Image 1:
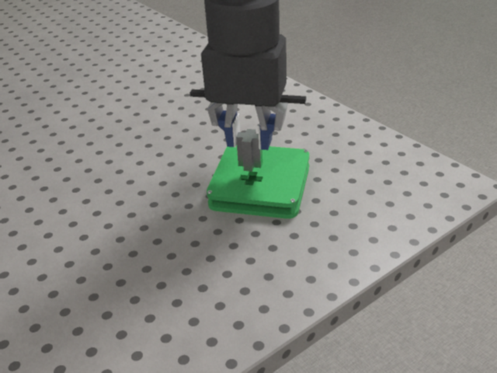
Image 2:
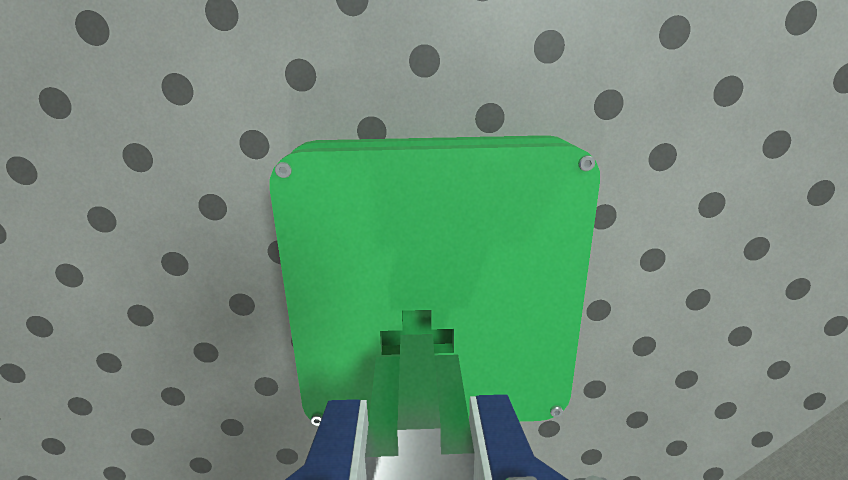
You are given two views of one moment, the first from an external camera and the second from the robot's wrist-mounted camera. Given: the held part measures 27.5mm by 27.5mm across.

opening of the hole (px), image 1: (251, 178)
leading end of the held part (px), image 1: (250, 164)
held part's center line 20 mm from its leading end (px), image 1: (249, 150)
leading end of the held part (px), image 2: (417, 368)
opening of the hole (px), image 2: (417, 342)
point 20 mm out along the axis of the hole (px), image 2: (418, 376)
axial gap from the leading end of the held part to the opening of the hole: 18.4 mm
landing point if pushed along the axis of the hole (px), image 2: (416, 337)
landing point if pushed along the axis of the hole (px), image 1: (251, 177)
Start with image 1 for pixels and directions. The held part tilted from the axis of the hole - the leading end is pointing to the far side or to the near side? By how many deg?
0°
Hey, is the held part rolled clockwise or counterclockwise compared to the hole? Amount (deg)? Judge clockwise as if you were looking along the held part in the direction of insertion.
0°
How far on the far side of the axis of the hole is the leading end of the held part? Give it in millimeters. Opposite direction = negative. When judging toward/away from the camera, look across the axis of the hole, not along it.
2.0
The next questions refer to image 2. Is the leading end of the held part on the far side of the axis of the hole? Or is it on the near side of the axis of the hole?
near side
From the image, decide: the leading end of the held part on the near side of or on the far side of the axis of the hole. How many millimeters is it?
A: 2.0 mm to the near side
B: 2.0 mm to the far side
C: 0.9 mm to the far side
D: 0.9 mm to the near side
A
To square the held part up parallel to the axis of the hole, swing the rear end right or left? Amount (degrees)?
0°
